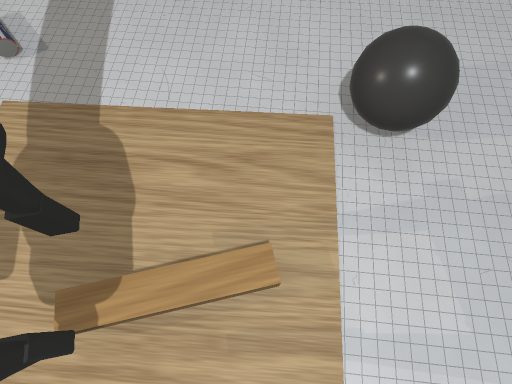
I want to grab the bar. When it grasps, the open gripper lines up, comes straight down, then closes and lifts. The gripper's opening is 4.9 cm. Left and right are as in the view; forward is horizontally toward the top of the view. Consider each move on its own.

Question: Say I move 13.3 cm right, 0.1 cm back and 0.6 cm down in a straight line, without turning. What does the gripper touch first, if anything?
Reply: Nothing

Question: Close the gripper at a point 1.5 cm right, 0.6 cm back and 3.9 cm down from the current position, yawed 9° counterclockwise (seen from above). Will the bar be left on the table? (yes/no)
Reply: no

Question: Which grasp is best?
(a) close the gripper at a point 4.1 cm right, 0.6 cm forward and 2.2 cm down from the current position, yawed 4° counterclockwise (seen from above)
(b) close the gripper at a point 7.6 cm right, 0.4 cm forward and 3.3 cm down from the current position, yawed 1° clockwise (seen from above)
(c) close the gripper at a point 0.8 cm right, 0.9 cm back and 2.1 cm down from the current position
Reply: (b)

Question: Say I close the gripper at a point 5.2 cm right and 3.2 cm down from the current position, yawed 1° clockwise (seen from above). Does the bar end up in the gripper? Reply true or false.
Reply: true

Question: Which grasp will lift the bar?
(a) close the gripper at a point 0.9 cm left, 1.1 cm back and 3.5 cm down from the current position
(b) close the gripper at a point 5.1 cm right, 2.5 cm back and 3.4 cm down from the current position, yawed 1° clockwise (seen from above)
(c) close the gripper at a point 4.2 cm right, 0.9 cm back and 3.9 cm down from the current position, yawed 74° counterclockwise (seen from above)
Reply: (a)

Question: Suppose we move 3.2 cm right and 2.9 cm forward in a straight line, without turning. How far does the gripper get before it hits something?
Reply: All the way
